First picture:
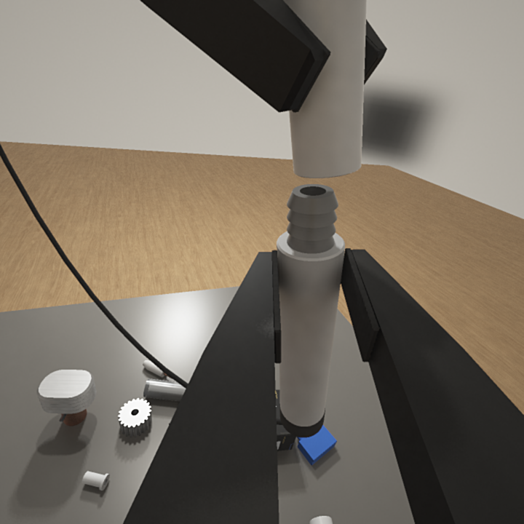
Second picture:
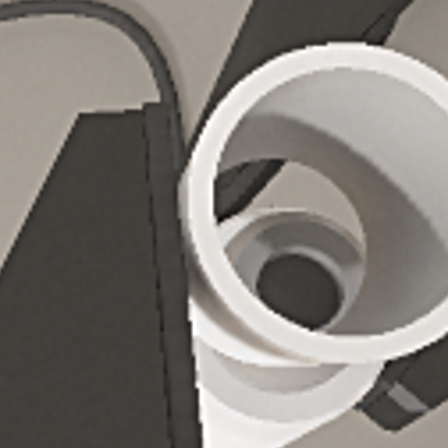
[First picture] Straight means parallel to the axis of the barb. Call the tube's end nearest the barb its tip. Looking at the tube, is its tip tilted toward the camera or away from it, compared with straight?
toward

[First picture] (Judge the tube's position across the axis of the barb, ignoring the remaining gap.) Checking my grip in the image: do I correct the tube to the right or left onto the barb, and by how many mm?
Left, 3.5 mm

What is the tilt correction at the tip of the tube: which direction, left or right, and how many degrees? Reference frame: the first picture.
Left, 5°

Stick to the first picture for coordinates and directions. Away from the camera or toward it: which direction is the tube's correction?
Toward the camera.

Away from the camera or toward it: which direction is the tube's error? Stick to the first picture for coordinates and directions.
Away from the camera.
